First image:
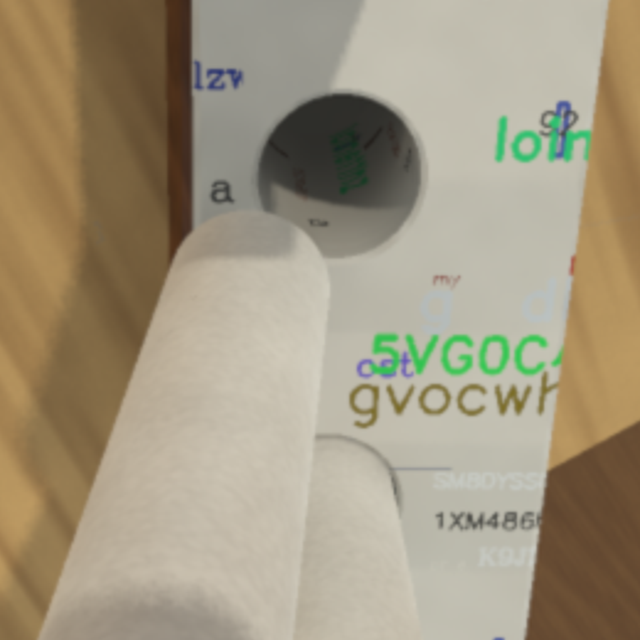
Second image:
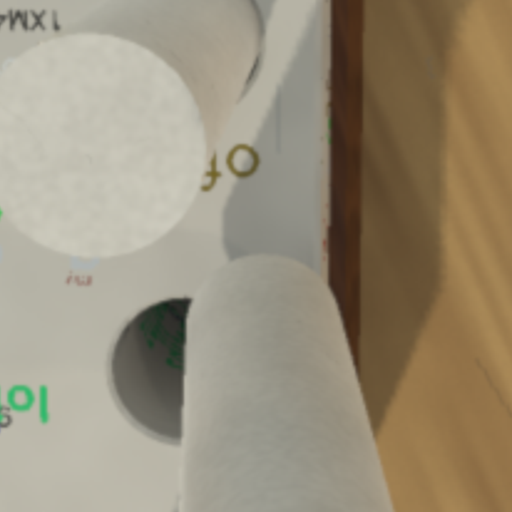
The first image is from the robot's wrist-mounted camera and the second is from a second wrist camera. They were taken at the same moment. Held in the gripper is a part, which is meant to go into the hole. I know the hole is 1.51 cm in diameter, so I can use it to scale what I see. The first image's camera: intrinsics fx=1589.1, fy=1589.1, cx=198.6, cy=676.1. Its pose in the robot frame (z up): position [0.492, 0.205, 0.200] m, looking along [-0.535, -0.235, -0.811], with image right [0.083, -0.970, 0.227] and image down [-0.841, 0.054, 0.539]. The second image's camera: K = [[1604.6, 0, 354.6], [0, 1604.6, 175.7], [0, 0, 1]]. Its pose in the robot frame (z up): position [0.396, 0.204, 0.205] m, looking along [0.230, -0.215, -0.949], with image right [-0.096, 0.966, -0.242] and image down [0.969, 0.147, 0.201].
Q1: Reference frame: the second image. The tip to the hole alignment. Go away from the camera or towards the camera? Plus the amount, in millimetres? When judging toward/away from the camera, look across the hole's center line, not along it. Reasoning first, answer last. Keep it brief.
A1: The second image: tip at [263, 325], hole at [186, 371]
The first image: tip at [249, 286], hole at [339, 179]
Let g be the gap along the axis, d the offset away from the second image's camera, and s the offset to the right in the second image
s ≈ 6.2 mm
In the second image it looks -6.3 mm out along the axis: 0.34 g + 0.94 d - 0.05 s = -6.3
In the first image it looks 7.1 mm out along the axis: 0.29 g - 0.84 d - 0.45 s = 7.1
Solving: g = 7.6 mm, d = -9.1 mm
Answer: Away, 9.1 mm
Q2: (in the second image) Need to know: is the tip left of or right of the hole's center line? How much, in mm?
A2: Right, 6.2 mm
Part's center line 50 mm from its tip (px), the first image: [187, 558]
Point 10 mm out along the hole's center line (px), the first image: [346, 214]
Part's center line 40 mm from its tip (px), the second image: [282, 495]
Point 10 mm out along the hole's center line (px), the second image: [174, 405]
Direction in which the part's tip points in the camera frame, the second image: [-0.09, -0.21, 0.97]
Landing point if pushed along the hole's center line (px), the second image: [267, 301]
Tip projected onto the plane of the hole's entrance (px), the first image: [248, 258]
